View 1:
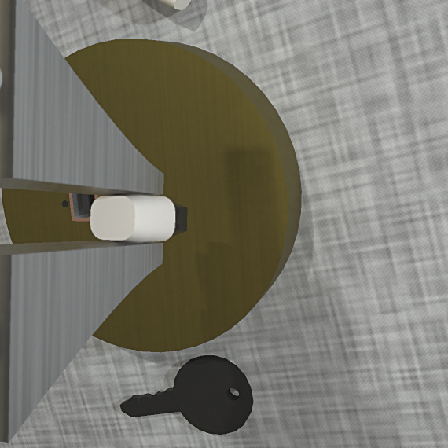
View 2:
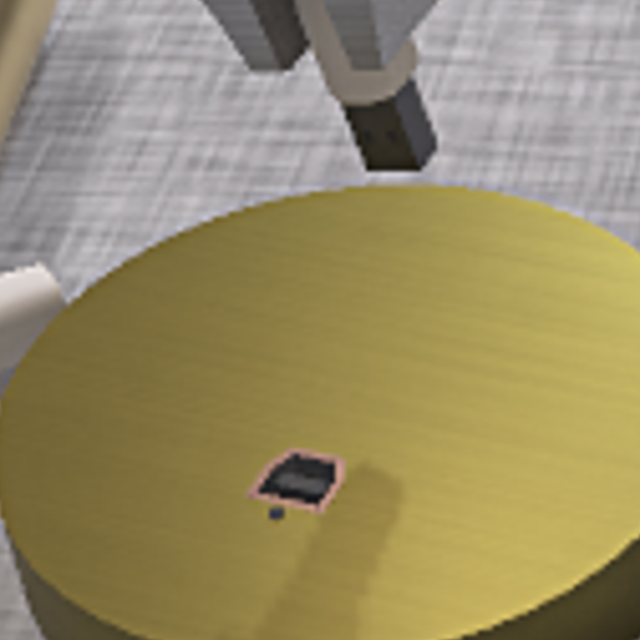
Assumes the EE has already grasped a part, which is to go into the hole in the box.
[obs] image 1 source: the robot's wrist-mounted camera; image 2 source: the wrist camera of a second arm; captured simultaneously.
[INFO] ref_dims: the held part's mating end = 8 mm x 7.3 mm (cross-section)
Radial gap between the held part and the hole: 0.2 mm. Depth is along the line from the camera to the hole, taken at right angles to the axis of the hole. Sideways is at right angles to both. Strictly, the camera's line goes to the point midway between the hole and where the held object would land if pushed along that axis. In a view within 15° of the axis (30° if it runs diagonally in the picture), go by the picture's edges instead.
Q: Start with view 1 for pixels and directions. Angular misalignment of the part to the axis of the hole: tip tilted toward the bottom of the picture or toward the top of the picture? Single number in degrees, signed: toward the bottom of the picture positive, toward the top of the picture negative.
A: 12

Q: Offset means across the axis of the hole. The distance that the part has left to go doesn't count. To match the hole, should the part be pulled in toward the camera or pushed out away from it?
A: Pushed out

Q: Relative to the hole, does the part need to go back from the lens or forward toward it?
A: Back from the lens, 35.9 mm.
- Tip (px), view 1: [173, 218]
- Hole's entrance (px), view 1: [84, 203]
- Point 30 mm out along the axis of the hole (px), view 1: [24, 225]
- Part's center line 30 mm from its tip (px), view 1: [113, 218]
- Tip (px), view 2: [406, 156]
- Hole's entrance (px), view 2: [301, 478]
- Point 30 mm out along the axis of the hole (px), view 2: [262, 291]
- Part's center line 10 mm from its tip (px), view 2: [381, 91]
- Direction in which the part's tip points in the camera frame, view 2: [0.24, 0.77, 0.59]
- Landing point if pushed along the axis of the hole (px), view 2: [427, 290]
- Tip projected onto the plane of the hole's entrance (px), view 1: [205, 202]

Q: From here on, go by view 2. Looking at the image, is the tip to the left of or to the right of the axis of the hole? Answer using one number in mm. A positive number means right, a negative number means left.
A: 19.9

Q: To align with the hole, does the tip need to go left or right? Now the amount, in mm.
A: Left, 19.9 mm
